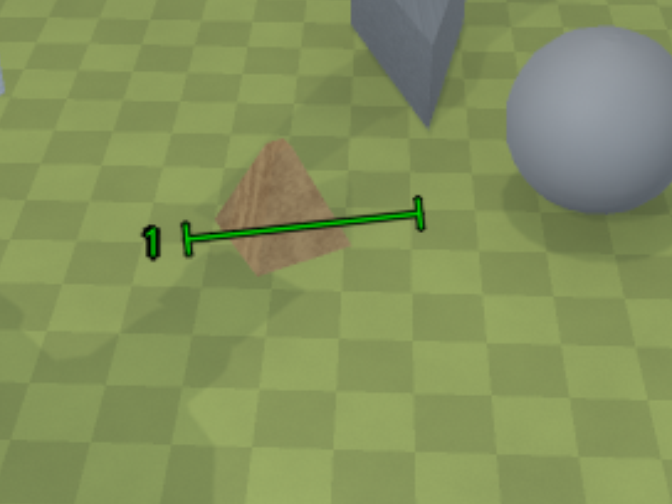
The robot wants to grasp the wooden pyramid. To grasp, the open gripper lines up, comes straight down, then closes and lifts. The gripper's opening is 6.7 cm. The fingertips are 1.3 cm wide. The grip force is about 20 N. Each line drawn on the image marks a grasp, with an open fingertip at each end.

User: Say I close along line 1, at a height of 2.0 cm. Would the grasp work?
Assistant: No.
